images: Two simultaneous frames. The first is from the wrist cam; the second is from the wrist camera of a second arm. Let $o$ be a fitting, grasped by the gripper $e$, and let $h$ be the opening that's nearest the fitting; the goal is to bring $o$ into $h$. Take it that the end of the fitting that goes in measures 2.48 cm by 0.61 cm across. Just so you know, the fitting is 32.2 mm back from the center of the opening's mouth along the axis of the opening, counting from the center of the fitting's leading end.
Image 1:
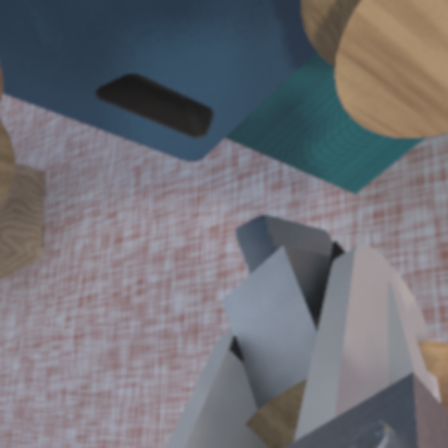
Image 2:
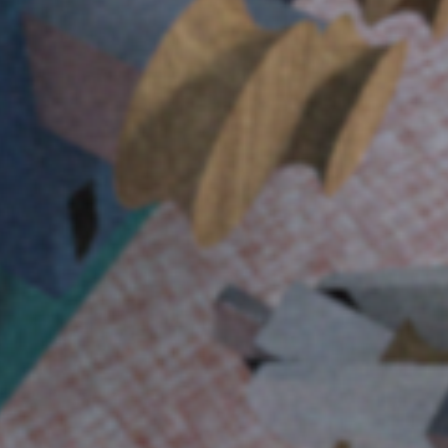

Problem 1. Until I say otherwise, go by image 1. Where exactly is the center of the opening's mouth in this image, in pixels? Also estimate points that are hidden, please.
(163, 106)

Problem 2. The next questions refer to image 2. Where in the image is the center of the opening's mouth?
(84, 220)

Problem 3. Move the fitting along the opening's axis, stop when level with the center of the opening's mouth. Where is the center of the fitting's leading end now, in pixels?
(104, 243)

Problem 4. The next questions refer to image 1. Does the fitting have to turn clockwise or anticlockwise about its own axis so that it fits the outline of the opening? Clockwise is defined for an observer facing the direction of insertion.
Clockwise

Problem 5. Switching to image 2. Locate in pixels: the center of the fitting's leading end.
(222, 310)

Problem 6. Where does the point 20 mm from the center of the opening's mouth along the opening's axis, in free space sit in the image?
(162, 264)

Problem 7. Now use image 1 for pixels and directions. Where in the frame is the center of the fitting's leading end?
(287, 230)

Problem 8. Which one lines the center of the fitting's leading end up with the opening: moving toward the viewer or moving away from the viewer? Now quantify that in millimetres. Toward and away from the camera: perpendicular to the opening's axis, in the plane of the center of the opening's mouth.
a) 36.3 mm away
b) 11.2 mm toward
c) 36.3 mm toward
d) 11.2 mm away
b

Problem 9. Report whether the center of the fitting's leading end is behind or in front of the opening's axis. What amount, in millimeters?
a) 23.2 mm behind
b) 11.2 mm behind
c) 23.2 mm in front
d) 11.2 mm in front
b

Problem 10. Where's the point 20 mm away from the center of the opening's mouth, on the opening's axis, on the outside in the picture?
(186, 178)

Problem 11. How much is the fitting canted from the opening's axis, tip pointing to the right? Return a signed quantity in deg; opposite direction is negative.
0

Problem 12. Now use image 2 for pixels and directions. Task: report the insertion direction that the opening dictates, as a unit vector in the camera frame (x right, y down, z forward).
[-0.85, -0.46, 0.27]

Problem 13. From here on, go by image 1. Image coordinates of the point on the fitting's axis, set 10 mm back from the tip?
(303, 271)

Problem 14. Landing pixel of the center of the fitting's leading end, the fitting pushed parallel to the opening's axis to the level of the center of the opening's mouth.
(242, 118)

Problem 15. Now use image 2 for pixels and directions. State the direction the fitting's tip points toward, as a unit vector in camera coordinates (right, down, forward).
[-0.85, -0.46, 0.27]

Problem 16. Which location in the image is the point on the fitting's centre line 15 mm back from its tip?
(279, 342)
